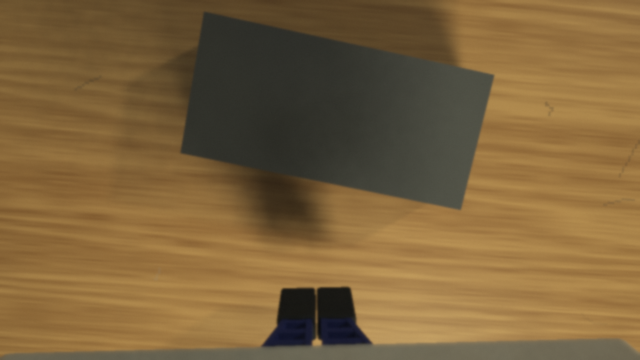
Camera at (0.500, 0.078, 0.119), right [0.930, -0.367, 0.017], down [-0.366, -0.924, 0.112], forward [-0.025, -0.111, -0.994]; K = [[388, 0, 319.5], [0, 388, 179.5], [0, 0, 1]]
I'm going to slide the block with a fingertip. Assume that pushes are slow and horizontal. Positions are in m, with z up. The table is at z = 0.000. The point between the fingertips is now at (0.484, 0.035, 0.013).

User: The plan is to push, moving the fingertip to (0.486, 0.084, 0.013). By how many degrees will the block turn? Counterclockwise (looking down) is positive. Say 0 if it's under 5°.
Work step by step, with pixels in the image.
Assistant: The push goes from (316, 298) to (258, 133).
In the image, it goes mostly up.
The center of mass is at (334, 116).
The push's line passes left of the center of mass.
Pushing up, left of the center of mass, turns it clockwise.
Answer: -20

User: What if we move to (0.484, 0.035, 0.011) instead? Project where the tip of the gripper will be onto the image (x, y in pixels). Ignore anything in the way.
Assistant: (316, 295)
